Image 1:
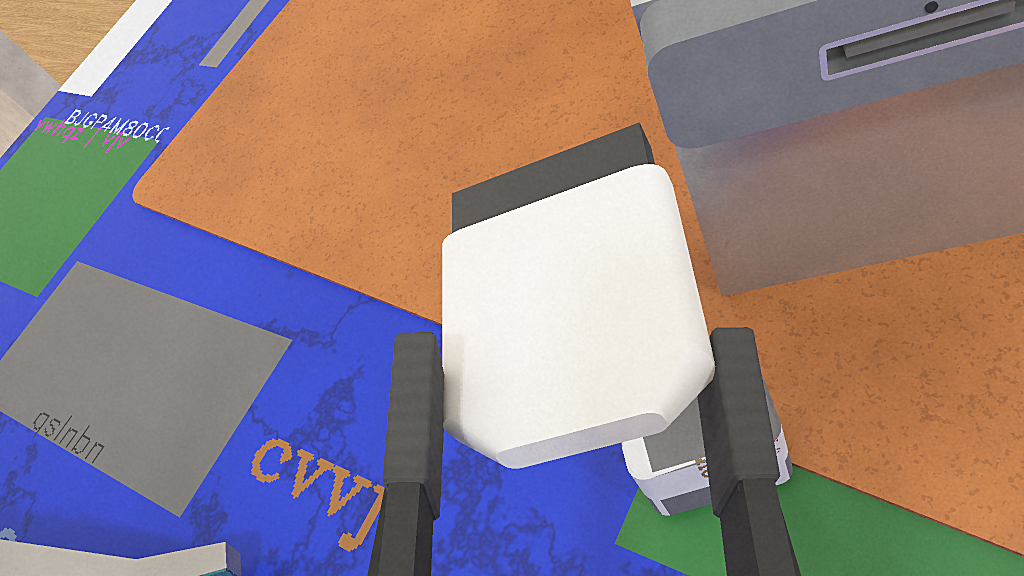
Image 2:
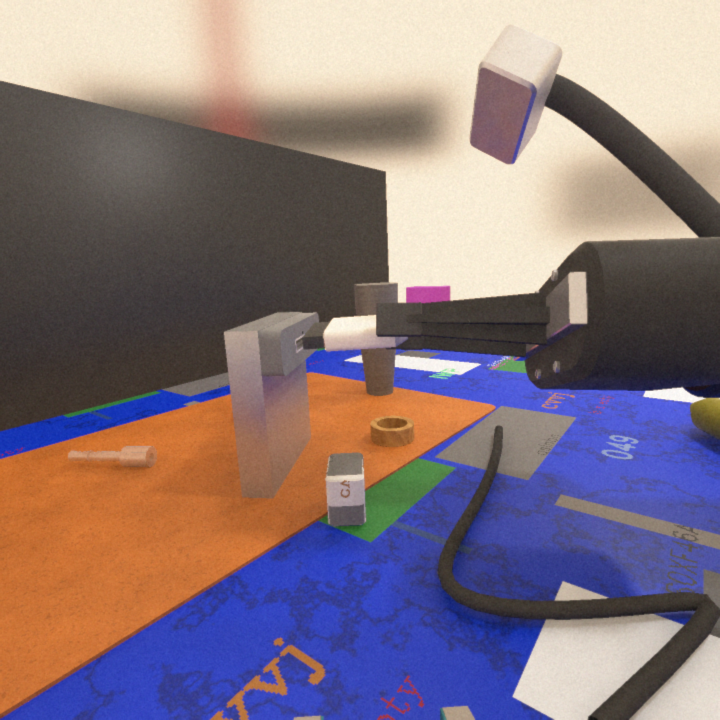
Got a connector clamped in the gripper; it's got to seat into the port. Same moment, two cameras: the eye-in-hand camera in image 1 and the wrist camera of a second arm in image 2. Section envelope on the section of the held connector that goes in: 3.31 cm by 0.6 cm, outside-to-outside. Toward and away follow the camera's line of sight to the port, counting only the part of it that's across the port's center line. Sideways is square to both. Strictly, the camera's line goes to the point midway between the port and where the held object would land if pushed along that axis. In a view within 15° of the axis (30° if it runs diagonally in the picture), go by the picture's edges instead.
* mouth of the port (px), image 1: (929, 33)
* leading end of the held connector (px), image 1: (549, 170)
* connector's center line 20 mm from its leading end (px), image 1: (559, 264)
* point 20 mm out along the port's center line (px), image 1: (968, 117)
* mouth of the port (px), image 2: (303, 341)
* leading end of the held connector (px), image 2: (308, 335)
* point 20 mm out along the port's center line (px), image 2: (333, 340)
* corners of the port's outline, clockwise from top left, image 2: (295, 341), (309, 332), (309, 341), (296, 351)
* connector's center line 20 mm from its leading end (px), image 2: (348, 332)
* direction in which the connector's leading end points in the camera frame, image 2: [-0.99, 0.06, 0.10]
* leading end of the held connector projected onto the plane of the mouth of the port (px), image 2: (269, 336)
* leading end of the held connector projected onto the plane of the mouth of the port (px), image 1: (544, 82)
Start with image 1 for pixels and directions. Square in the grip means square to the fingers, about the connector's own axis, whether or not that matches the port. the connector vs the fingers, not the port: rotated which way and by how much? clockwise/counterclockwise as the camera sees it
counterclockwise, 24°
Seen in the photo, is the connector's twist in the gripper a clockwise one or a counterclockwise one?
It's a counterclockwise twist.
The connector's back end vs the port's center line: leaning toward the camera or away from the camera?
toward
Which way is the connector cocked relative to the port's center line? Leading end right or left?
left
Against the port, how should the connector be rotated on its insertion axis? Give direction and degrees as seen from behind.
Clockwise 4°
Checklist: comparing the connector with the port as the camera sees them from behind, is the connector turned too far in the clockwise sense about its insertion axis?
No
